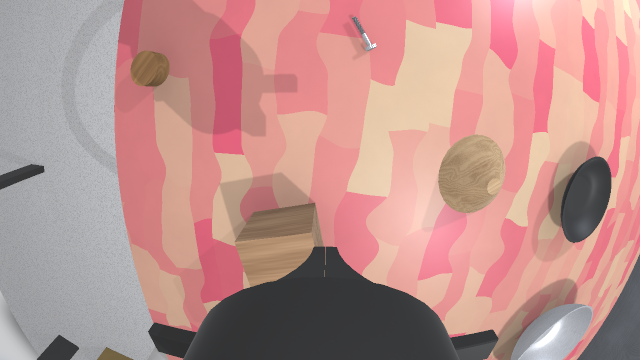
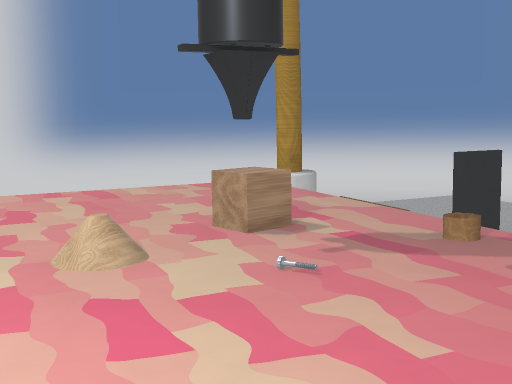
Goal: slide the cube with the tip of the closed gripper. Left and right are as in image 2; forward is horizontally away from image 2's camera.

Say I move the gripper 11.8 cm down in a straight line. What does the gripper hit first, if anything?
The cube
